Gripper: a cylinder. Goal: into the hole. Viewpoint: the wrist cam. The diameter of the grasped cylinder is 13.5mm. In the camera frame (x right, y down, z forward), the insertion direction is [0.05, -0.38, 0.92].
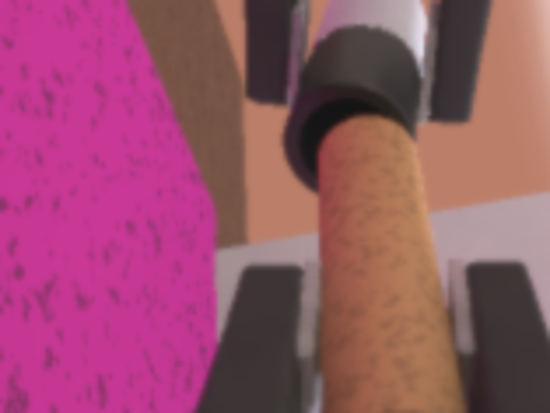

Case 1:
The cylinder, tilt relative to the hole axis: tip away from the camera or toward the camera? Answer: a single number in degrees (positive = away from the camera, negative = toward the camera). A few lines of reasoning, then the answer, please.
If it were straight, the cylinder would be seen about 25° from end-on
It's seen about 26° from end-on
Its rear end leans 26 - 25 = 1° away from the camera, so its tip points toward the camera
=> -1

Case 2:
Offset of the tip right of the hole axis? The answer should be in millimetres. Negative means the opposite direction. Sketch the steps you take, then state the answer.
Tip at [367, 162], hole at [348, 144]
Gap along the axis ≈ 10.1 mm
Pushed straight in, it lands at [372, 132]
Its miss has a component of 21.4 px right
Scale that way ≈ 6.95 px/mm
Offset = 21.4 / 6.95 = 3.1 mm
=> +3.1

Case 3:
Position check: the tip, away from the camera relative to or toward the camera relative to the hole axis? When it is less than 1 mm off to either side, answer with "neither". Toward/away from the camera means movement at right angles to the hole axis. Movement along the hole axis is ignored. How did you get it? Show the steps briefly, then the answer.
Tip at [367, 162], hole at [348, 144]
Gap along the axis ≈ 10.1 mm
Pushed straight in, it lands at [372, 132]
Its miss has a component of 16.6 px toward the camera
Scale that way ≈ 6.35 px/mm
Offset = 16.6 / 6.35 = 2.6 mm
=> toward

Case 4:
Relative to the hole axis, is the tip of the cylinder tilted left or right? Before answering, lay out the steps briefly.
Tip at [367, 162]
50 mm back along its center line: [390, 393]
If it were straight, that would be at [330, 380]
The difference has a component of 61.1 px right
At about 10.45 px/mm, that's 61.1 / 10.45 = 5.8 mm
Its rear end leans asin(5.8 / 50) = 7° that way, so its tip points left
=> left

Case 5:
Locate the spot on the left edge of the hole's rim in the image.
[299, 135]

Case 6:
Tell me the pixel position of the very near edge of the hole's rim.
[357, 99]

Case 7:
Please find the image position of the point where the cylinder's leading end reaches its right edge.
[416, 168]

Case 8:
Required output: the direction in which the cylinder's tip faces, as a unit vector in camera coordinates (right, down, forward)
[-0.07, -0.41, 0.91]

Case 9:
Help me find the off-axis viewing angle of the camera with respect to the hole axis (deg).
24 degrees
